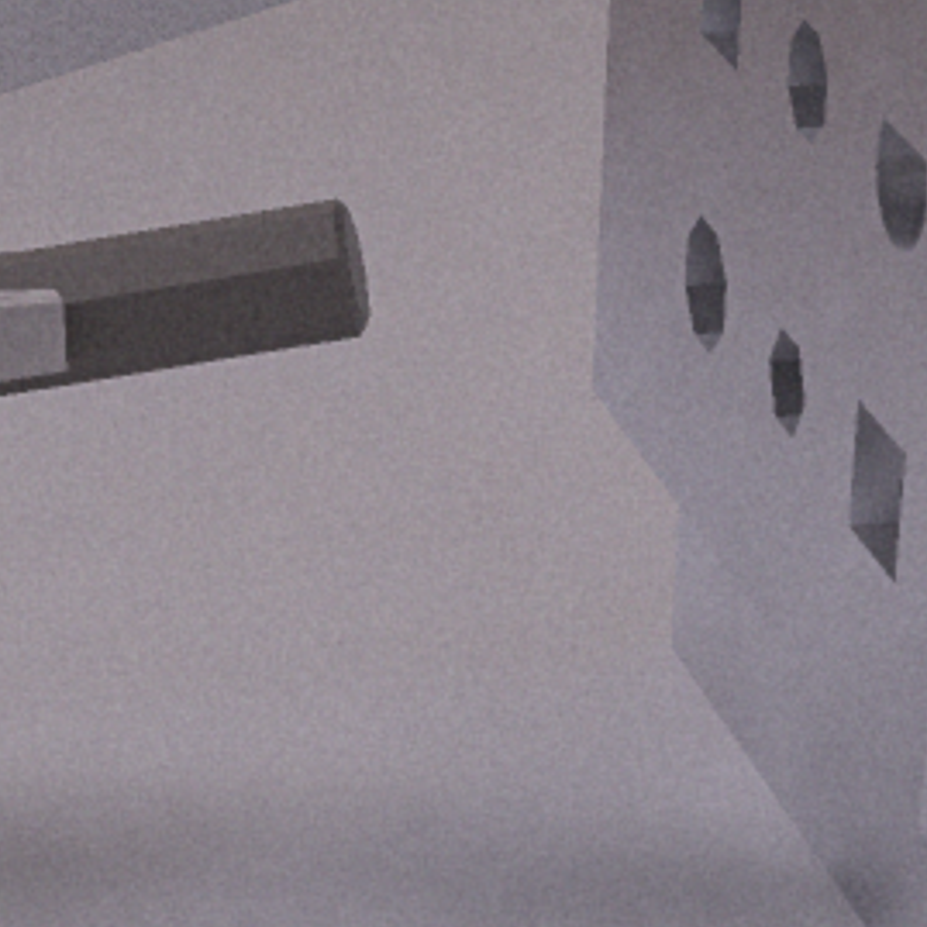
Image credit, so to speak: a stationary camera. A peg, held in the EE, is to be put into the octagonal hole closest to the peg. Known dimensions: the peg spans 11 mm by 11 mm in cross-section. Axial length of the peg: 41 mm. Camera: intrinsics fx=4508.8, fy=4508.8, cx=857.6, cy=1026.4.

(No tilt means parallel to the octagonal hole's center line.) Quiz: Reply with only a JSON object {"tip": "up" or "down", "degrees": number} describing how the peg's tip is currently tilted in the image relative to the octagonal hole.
{"tip": "up", "degrees": 6}

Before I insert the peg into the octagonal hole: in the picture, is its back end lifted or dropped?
Dropped

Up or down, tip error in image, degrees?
Up 6°

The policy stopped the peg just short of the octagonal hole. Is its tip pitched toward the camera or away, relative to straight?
Its tip is pitched toward the camera.

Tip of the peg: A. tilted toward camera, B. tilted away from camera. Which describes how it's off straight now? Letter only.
A

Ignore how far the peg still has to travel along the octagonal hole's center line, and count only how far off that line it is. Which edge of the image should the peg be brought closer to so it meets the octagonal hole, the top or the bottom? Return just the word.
bottom

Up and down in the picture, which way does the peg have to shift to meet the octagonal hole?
Down

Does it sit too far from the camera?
No.

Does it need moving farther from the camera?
Yes.
